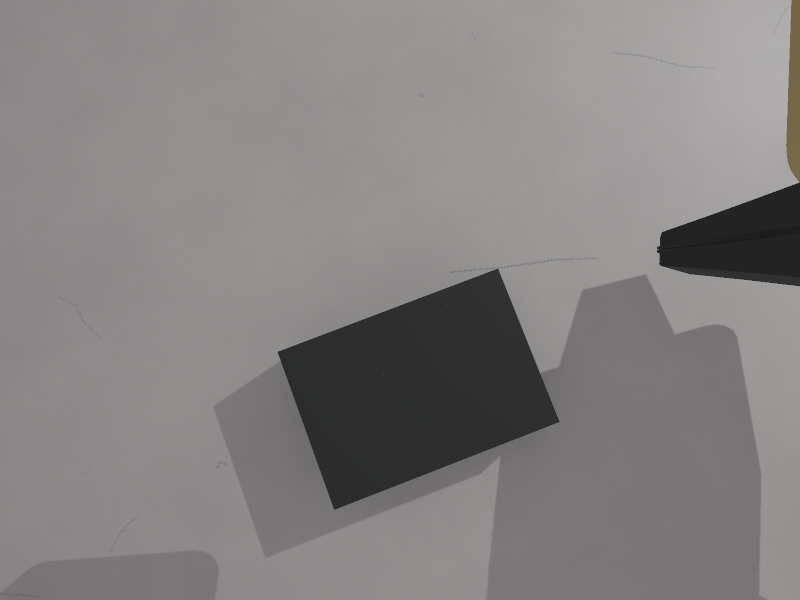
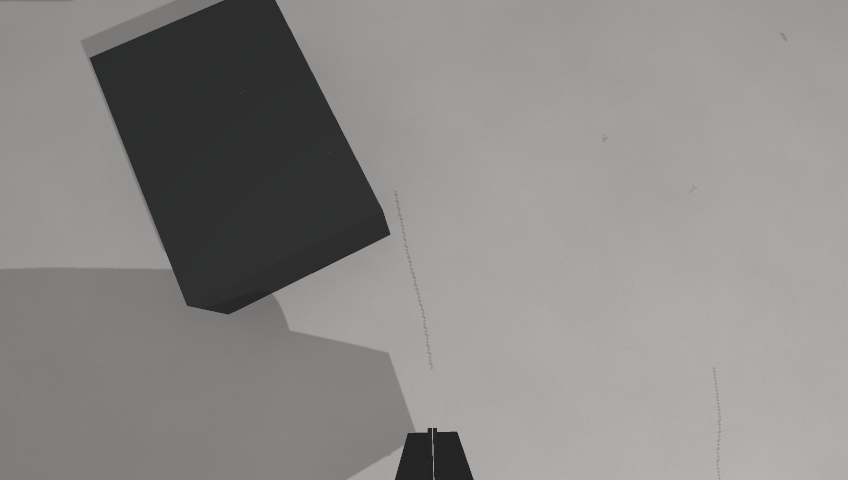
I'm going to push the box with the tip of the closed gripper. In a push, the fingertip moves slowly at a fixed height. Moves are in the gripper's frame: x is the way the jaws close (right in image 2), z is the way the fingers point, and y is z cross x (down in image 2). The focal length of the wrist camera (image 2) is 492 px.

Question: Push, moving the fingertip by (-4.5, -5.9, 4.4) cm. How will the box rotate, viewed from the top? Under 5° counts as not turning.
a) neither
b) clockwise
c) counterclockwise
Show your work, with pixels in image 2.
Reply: The push goes from (433, 455) to (258, 168).
In image 2, it goes mostly up.
The center of mass is at (247, 150). Projected to the push's height, it's at (239, 142).
The push's line passes through the center of mass.
Pushing up, through the center of mass, slides it with almost no turn.
Answer: a
